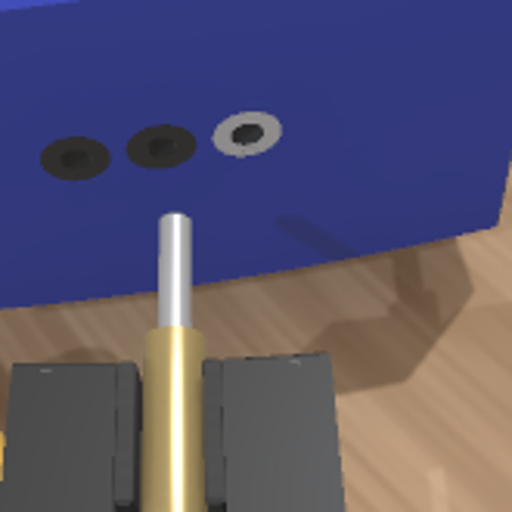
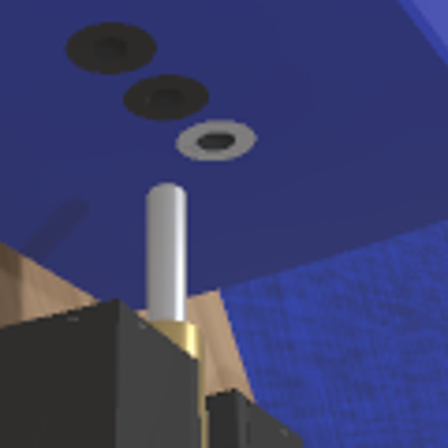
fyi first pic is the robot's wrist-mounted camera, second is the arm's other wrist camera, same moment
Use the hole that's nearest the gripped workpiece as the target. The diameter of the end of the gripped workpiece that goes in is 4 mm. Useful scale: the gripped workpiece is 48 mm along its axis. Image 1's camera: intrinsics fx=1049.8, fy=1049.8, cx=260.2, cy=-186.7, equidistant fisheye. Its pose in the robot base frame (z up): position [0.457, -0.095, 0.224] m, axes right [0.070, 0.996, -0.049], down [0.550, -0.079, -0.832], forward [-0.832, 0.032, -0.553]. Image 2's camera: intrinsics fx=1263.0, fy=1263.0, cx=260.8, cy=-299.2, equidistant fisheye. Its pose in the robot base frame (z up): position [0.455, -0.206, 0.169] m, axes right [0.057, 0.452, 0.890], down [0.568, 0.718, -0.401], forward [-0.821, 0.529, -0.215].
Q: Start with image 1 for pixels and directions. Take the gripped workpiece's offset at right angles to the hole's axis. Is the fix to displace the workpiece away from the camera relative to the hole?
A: No
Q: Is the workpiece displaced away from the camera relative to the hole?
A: Yes
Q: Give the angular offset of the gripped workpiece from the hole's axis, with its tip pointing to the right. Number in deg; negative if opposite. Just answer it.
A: +7
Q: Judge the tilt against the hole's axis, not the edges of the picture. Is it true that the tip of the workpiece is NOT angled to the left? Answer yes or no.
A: yes
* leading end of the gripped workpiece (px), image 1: (175, 218)
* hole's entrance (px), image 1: (161, 147)
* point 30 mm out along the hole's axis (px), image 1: (190, 339)
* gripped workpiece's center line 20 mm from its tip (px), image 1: (174, 354)
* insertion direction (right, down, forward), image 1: [-0.17, -0.54, 0.82]
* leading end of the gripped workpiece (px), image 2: (167, 190)
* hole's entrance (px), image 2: (166, 98)
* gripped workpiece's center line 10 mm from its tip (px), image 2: (167, 269)
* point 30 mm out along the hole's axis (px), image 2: (185, 346)
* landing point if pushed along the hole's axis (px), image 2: (161, 102)
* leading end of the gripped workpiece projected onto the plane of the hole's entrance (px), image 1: (165, 151)
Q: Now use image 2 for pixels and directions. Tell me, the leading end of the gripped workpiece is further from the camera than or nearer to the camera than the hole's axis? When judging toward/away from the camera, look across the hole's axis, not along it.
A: further
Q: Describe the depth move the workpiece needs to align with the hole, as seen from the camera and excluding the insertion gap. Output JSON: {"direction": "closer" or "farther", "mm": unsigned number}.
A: {"direction": "closer", "mm": 0.9}
